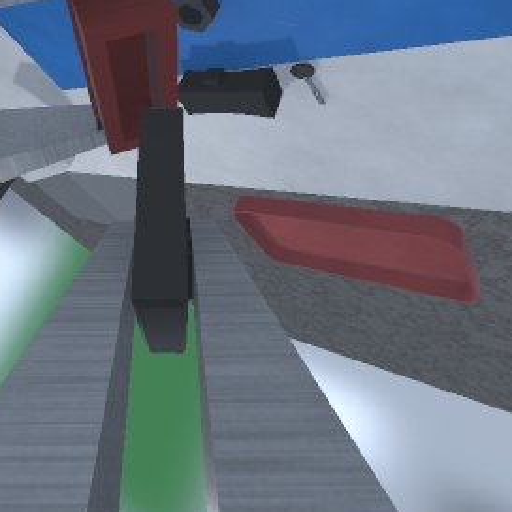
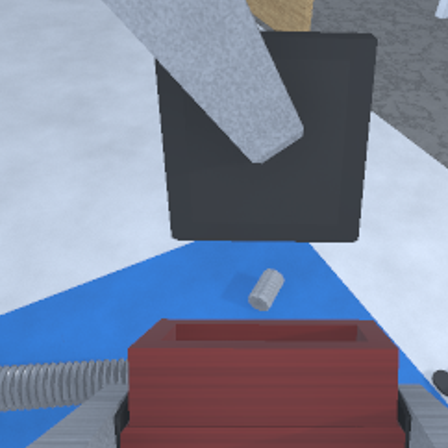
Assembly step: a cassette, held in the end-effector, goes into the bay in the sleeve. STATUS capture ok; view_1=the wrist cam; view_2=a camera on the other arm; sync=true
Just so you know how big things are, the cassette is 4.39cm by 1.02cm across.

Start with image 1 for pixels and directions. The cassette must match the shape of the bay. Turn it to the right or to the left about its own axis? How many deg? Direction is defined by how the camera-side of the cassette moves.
0 degrees
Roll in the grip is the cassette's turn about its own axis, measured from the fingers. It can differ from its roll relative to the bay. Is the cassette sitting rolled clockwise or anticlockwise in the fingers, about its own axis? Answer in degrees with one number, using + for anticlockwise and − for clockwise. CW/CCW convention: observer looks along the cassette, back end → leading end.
0
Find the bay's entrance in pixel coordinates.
(139, 92)
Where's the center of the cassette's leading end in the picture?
(164, 153)
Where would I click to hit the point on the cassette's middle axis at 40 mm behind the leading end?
(163, 308)
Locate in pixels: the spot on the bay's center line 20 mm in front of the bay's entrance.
(159, 141)
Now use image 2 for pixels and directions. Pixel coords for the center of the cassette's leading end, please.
(266, 235)
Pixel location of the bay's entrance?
(266, 332)
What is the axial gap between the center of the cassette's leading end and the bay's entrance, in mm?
24.4 mm
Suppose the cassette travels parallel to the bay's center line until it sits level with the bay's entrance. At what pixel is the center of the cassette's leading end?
(265, 332)
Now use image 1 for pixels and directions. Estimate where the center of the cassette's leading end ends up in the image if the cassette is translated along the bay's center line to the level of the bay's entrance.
(139, 92)
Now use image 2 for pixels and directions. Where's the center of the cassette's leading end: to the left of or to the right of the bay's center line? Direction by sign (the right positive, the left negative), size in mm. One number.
-0.2
